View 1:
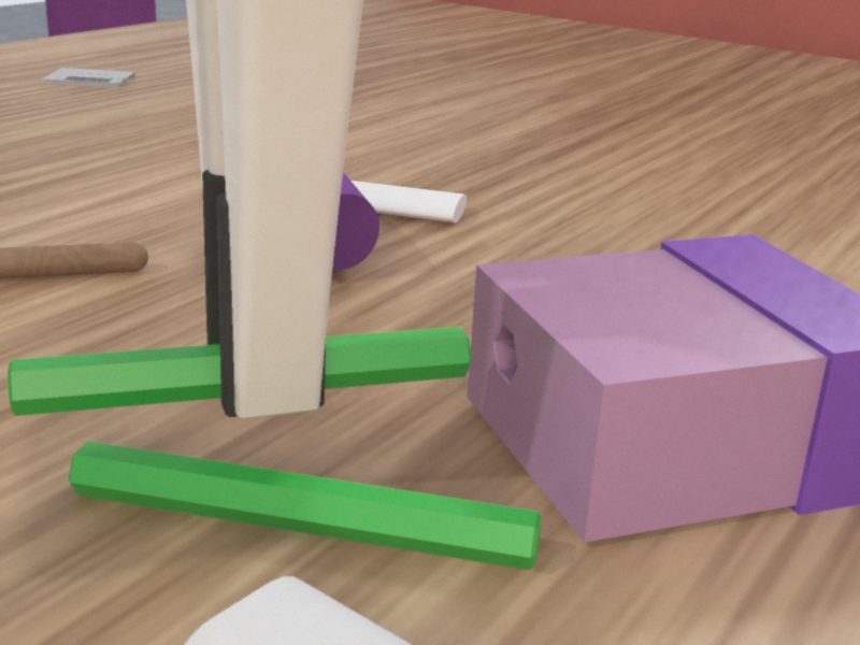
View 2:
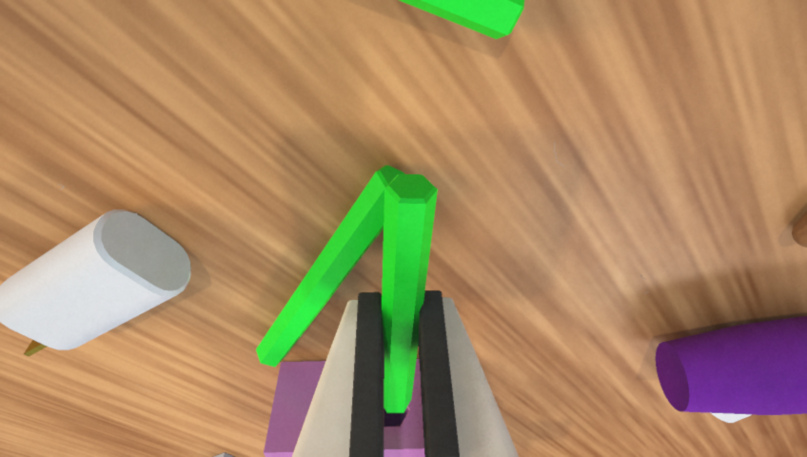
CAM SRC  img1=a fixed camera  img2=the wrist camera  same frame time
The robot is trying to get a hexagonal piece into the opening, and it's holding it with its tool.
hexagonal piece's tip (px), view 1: [465, 351]
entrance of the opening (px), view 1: [504, 353]
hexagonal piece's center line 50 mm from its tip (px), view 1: [181, 374]
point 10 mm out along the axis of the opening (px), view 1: [453, 359]
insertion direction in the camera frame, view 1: [0.94, -0.09, 0.33]
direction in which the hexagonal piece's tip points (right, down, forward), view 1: [0.96, -0.07, 0.27]
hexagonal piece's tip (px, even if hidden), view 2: [395, 400]
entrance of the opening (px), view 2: [391, 410]
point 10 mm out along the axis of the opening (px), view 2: [390, 393]
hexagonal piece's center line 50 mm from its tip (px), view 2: [403, 287]
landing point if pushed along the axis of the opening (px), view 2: [395, 411]
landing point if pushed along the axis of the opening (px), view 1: [502, 347]
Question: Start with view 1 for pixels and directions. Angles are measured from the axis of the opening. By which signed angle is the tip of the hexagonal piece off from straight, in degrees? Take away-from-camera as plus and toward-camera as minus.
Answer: -3°
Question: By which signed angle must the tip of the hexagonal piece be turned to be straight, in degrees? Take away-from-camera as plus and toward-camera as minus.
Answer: +3°
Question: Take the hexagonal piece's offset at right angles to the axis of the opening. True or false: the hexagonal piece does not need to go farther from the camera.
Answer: True
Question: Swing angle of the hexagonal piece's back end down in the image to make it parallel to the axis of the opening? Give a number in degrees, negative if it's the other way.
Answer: +2
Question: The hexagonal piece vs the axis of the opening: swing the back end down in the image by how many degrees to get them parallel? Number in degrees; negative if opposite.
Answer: +2
